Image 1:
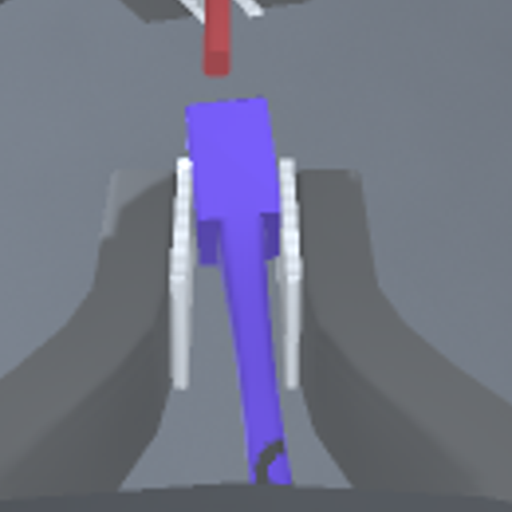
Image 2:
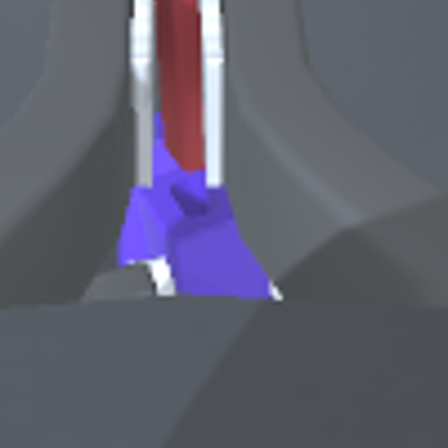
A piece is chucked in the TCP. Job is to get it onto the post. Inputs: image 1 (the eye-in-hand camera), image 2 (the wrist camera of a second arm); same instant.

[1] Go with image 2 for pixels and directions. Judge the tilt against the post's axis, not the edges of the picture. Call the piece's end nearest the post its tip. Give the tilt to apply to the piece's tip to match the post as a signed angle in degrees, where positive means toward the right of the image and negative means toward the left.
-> +7°
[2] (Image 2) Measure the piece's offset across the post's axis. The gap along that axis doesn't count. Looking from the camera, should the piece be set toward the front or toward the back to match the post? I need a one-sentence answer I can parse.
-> It should be set toward the front.
